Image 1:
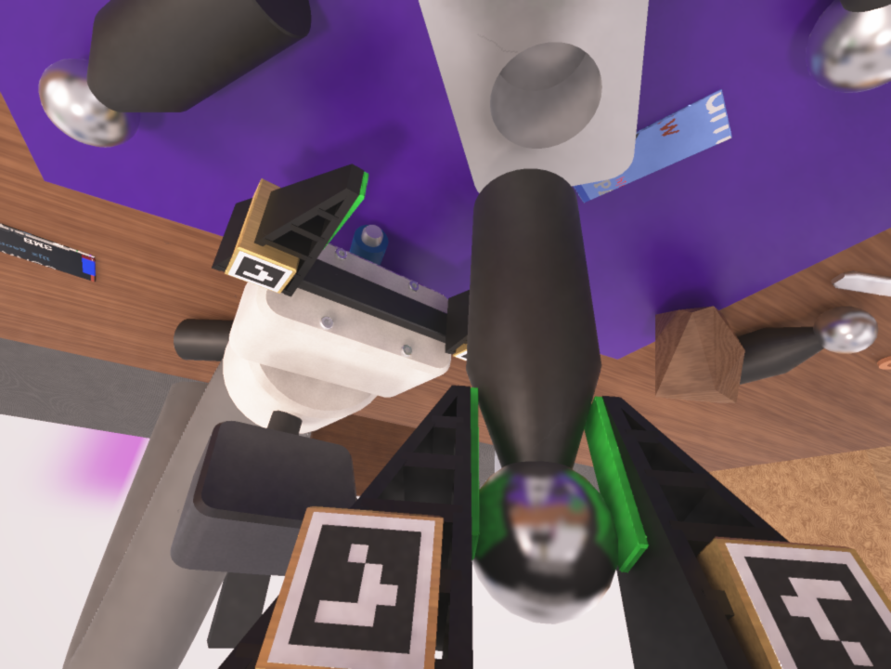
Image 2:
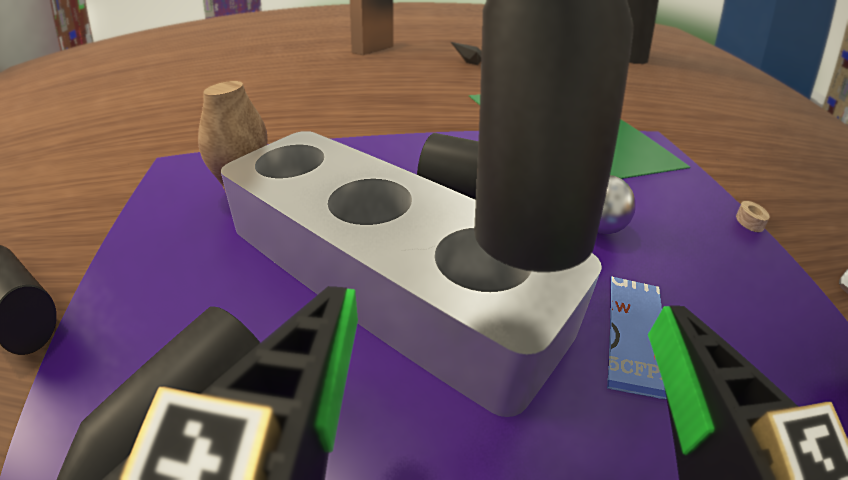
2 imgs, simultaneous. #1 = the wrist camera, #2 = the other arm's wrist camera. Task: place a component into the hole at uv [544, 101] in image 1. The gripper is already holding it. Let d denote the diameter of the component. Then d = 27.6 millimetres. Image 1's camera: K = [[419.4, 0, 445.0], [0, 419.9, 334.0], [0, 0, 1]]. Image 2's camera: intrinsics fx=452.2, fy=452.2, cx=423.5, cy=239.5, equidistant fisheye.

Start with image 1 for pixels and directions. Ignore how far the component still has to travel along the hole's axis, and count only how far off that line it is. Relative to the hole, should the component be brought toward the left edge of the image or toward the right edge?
It should be brought toward the right edge.
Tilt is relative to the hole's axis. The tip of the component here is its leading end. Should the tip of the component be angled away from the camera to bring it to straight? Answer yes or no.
no
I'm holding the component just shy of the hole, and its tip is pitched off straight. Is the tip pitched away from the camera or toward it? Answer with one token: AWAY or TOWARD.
AWAY
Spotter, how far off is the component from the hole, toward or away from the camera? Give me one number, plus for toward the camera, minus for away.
-17 mm
